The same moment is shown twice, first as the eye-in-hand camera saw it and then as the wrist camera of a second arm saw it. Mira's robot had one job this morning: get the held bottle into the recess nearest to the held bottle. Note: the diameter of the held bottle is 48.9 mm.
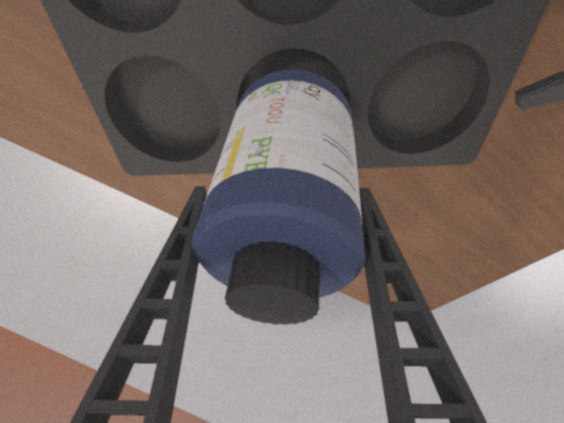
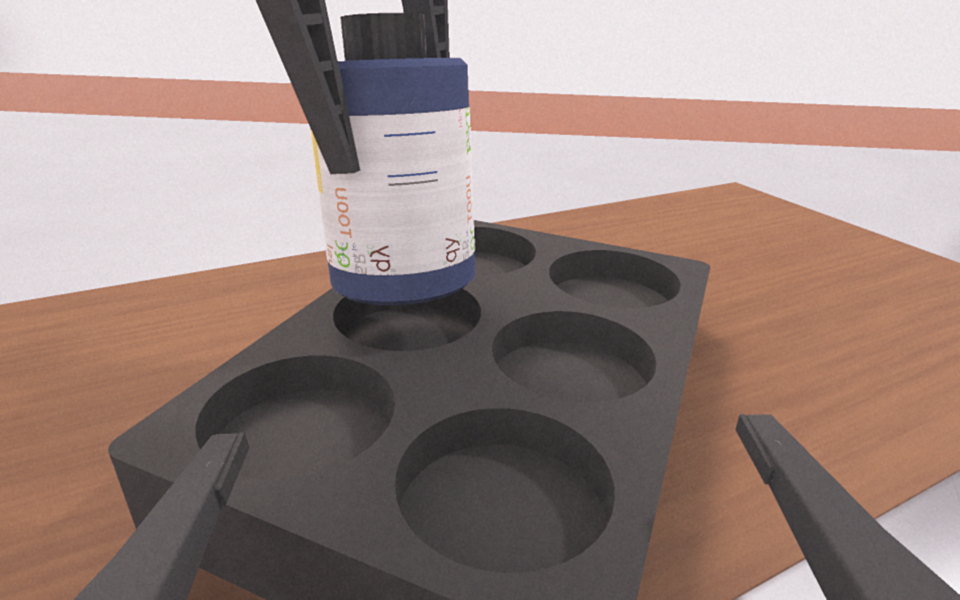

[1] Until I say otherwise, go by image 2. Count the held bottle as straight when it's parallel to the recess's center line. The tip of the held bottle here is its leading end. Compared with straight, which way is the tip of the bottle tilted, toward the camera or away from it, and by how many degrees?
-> Toward the camera, 8°
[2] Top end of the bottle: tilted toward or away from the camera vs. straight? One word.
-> away
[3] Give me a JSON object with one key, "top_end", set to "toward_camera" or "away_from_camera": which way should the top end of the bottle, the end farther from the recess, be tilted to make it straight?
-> {"top_end": "toward_camera"}
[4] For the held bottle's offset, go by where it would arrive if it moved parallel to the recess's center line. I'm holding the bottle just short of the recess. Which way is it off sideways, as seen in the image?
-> Left.
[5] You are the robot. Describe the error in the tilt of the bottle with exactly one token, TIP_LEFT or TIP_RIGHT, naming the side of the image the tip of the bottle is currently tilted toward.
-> TIP_RIGHT
